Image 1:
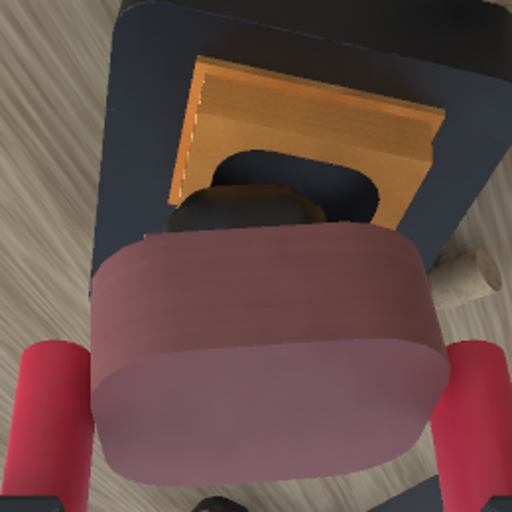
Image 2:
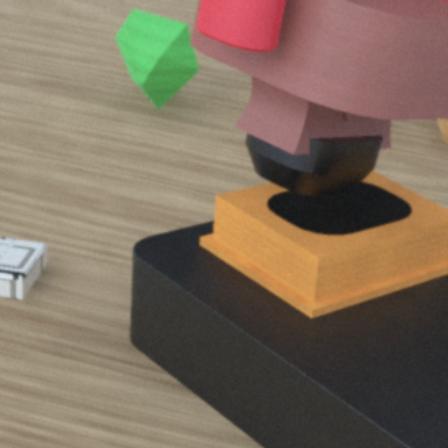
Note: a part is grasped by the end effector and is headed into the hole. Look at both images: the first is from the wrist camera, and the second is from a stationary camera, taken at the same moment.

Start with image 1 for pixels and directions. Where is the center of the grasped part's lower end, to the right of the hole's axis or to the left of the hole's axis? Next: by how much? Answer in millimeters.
left, 9 mm
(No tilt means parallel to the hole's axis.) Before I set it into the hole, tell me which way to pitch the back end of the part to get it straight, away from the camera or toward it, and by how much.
Toward the camera by 2.5°
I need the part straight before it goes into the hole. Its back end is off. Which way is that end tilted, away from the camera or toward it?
Away from the camera.
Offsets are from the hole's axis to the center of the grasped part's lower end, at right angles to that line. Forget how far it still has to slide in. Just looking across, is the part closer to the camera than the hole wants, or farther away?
closer
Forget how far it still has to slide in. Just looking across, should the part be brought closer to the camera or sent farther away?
farther away
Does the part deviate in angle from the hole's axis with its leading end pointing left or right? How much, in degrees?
left, 11.1°
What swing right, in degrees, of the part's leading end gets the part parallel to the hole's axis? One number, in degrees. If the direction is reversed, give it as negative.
11.1
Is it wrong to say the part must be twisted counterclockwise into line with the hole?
Yes
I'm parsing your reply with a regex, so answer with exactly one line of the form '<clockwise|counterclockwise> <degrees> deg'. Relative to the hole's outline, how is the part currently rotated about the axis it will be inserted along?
counterclockwise 10.0 deg
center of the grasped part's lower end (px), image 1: [241, 214]
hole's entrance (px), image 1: [291, 202]
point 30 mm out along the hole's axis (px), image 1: [281, 333]
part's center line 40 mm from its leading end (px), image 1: [265, 414]
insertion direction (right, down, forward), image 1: [0.11, -0.81, 0.58]
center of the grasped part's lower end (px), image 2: [304, 180]
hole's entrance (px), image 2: [340, 206]
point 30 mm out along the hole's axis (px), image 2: [356, 74]
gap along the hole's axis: 7 mm
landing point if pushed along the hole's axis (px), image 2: [301, 211]
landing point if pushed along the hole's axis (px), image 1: [244, 185]
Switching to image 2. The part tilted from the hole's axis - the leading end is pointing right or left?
left
